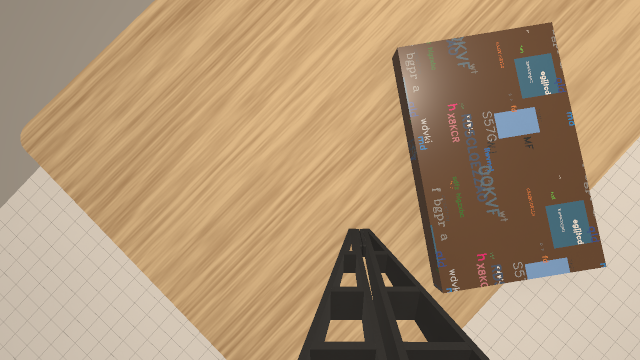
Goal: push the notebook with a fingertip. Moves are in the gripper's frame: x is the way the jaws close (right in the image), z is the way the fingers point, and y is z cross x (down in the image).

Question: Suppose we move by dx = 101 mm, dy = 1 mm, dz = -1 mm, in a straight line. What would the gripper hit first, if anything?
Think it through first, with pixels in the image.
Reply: Path of the gripper's tip: [358, 234] to [547, 236]
Height above the table: 4 mm to 4 mm
After 30 mm, a finger hits the notebook at [432, 234].
Answer: The notebook
